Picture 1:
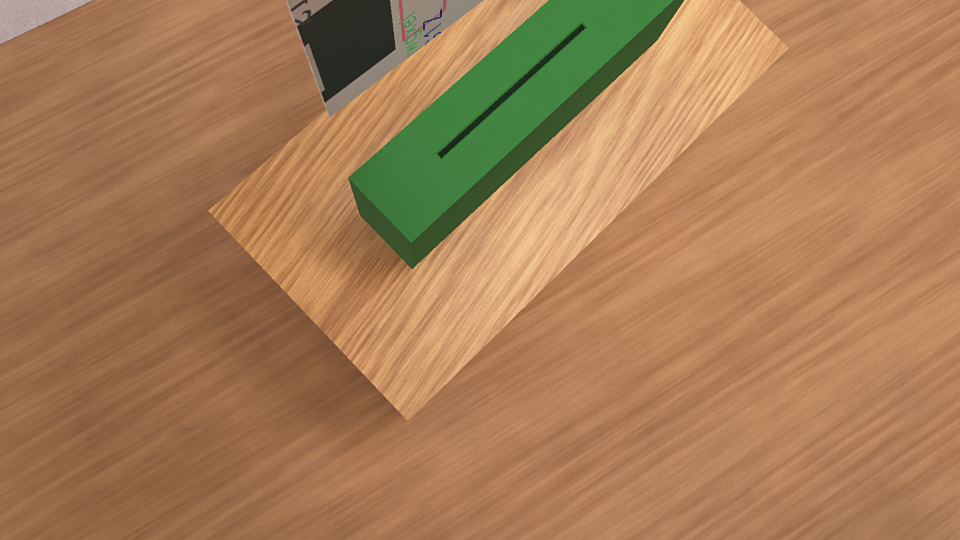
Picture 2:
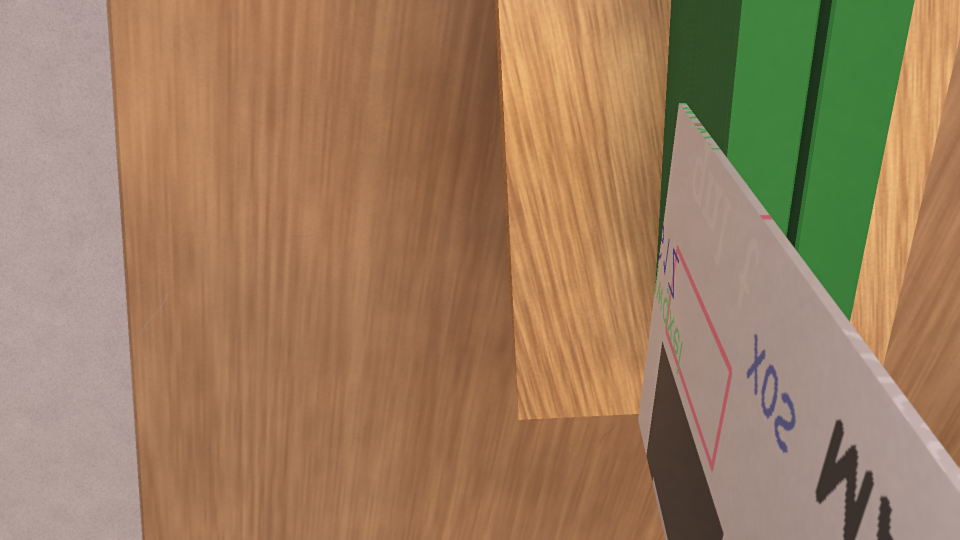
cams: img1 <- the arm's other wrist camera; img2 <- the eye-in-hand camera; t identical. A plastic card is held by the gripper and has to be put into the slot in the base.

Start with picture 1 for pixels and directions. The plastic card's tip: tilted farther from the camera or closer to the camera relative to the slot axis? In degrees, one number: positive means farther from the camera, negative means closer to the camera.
-1
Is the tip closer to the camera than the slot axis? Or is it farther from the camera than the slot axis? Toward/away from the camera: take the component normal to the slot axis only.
farther
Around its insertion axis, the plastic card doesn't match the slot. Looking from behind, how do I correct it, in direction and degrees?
Counter-clockwise by 4°
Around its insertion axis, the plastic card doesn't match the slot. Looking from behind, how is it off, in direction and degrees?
Clockwise by 4°
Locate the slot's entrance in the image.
(513, 88)
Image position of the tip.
(412, 52)
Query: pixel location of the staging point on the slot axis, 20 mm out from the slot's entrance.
(524, 55)
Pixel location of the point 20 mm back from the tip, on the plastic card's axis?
(409, 10)
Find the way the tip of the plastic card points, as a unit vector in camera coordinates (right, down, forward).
[-0.05, 0.19, 0.98]
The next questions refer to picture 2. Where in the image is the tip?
(659, 278)
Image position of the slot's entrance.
(804, 156)
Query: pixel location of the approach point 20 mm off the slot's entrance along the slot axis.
(866, 209)
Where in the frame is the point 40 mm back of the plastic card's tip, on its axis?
(725, 465)
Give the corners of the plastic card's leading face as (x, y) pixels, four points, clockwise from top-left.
(677, 112), (684, 112), (644, 412), (638, 412)
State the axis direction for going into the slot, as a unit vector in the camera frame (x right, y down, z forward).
[0.00, -0.47, 0.88]
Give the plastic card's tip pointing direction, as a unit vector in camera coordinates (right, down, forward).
[0.04, -0.47, 0.88]
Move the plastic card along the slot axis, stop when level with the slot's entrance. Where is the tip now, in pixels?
(648, 255)
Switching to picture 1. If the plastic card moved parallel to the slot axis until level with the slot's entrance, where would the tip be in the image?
(412, 65)
